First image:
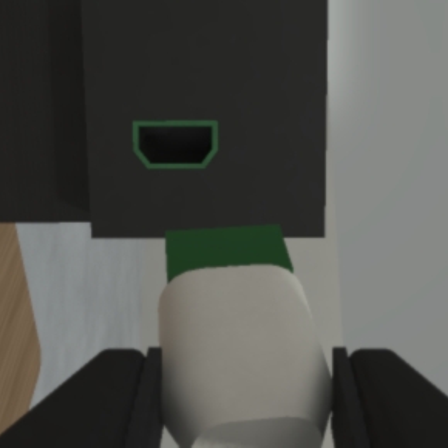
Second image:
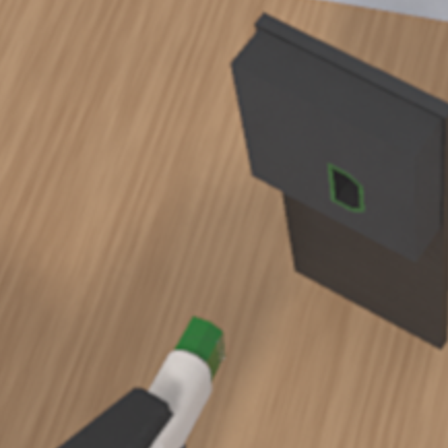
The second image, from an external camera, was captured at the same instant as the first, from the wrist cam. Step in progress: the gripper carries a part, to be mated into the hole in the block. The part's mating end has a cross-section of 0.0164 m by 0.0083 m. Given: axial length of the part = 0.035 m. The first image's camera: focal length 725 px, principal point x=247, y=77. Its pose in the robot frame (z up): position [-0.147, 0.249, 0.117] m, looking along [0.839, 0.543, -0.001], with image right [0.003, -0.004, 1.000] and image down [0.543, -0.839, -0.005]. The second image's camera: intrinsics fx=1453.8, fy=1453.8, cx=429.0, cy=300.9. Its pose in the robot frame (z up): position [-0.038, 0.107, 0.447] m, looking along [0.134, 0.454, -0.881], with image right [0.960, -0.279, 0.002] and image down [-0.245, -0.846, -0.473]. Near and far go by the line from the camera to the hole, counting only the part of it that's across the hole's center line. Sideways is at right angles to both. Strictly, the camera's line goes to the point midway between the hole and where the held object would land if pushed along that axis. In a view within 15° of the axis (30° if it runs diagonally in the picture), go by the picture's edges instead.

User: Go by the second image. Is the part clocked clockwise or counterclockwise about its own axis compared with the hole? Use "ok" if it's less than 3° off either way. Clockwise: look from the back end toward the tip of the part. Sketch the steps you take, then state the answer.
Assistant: Across its tip, its midline runs from x=195, y=332 to x=225, y=343
Matched to the hole, that would run from x=195, y=332 to x=225, y=342
So it's rolled about 0°
Answer: ok
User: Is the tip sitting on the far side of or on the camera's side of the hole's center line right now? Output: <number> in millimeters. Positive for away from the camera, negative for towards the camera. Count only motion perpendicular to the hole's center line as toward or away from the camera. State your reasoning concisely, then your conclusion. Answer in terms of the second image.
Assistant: The second image: tip at x=210, y=337, hole at x=346, y=190
The first image: tip at x=222, y=251, hole at x=175, y=144
Let g be the gap along the axis, d the offset away from the second image's camera, and s the offset to the right in the second image
s ≈ -5.6 mm
In the second image it looks 51.3 mm out along the axis: 0.9 g + 0.43 d = 51.3
In the first image it looks 11.7 mm across the axis (right is positive): -1.0 d - 0.01 s = 11.7
Solving: g = 62.6 mm, d = -11.6 mm
Answer: -11.6
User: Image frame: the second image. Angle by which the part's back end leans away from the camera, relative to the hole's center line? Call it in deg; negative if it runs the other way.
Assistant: -11
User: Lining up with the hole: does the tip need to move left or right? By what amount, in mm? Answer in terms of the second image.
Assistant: right, 5.6 mm
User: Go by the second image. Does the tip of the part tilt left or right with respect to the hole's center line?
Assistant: left
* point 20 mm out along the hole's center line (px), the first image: x=165, y=170
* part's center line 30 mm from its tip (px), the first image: x=250, y=413
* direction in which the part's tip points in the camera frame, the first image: [-0.13, -0.35, 0.93]
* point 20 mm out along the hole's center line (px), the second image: x=307, y=243
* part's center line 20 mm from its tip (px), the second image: x=176, y=399
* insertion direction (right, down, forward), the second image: [0.52, -0.75, 0.41]
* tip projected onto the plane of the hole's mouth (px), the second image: x=341, y=163
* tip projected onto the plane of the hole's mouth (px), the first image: x=231, y=140
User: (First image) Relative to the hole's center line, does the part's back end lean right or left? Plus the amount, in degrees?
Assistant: right, 10°
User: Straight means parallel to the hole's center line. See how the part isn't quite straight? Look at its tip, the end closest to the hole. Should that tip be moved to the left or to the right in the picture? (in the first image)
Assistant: Right
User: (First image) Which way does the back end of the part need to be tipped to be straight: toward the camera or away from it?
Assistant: The back end needs to be tipped toward the camera.
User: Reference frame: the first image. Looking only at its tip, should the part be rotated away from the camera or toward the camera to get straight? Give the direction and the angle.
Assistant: Away from the camera, 9°
